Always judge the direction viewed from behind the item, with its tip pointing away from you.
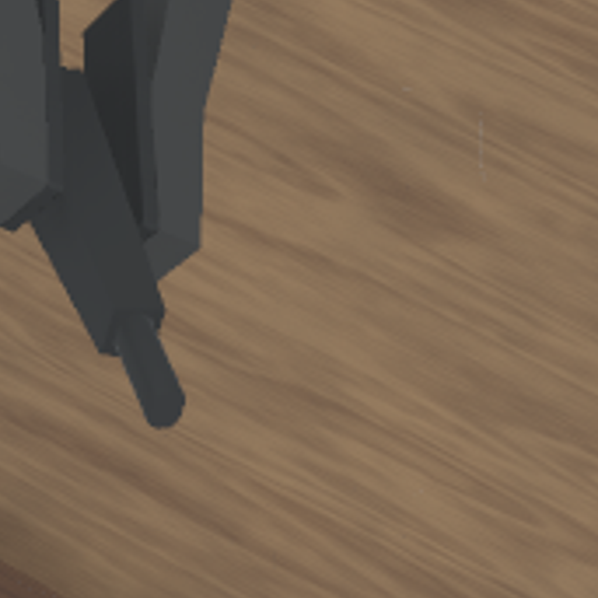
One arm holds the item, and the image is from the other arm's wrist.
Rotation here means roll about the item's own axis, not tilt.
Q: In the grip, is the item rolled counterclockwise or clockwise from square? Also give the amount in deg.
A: Clockwise, 19°
